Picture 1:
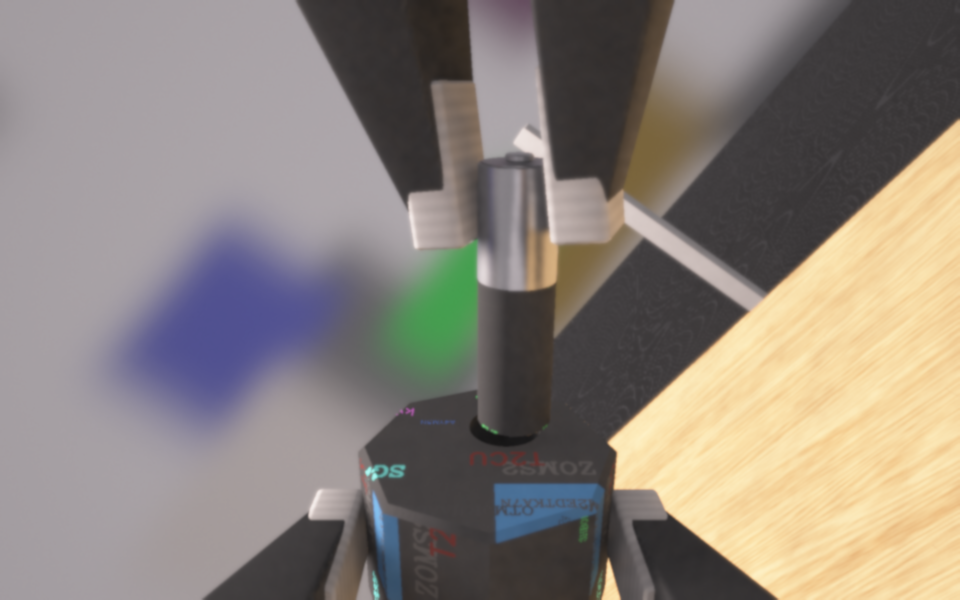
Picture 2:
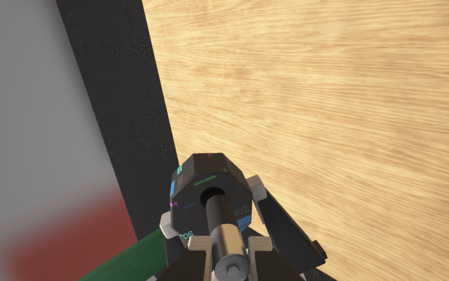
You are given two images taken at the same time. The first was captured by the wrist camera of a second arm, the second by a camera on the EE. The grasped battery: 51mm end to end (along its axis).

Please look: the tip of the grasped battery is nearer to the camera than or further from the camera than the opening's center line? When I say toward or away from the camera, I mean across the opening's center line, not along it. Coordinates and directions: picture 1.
Nearer

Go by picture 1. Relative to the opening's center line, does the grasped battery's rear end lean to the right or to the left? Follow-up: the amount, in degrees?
0°
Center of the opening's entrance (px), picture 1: (504, 426)
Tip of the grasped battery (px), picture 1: (513, 418)
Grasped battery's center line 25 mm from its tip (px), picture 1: (516, 299)
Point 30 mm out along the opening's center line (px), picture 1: (507, 288)
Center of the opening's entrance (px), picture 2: (213, 198)
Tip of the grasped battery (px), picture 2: (218, 205)
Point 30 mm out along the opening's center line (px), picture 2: (219, 229)
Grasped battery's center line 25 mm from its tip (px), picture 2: (224, 232)
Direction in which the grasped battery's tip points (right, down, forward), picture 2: [-0.13, -0.27, 0.95]
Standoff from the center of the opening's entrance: 0.0040 m
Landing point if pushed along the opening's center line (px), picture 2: (218, 202)
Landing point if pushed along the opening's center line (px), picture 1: (513, 435)

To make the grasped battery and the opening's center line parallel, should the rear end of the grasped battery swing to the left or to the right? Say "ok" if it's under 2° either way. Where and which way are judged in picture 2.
ok

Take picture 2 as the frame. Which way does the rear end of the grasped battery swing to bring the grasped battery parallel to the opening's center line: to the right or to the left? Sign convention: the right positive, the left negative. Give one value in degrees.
0
